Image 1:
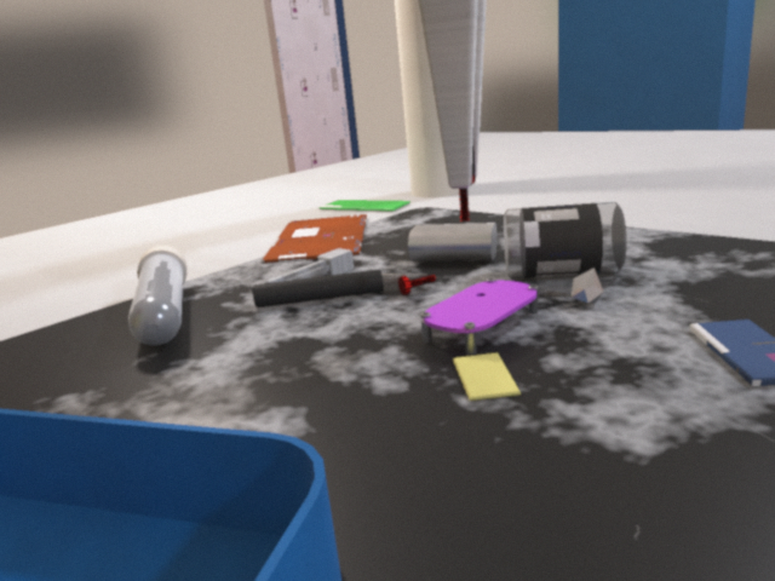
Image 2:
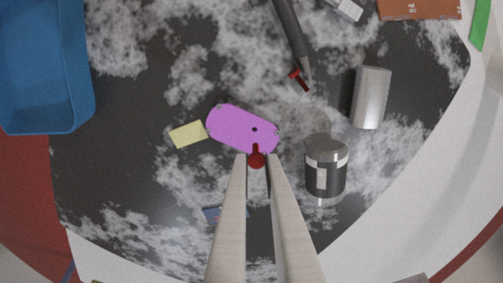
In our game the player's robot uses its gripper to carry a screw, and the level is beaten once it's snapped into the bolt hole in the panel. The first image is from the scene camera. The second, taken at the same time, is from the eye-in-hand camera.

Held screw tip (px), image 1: (465, 220)
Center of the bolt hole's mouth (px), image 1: (480, 294)
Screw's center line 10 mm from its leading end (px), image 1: (463, 200)
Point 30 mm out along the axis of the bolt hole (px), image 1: (477, 239)
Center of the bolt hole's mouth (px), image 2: (254, 129)
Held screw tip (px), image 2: (255, 145)
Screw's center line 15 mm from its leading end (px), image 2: (256, 156)
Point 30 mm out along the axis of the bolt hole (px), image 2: (255, 145)
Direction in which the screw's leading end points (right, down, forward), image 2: [0.00, -0.48, 0.88]
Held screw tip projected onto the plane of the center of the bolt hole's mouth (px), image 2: (254, 123)
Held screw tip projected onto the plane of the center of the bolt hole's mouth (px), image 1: (469, 295)
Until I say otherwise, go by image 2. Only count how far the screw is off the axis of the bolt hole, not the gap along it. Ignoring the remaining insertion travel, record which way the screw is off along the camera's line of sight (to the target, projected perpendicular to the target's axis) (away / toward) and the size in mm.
Toward, 6 mm
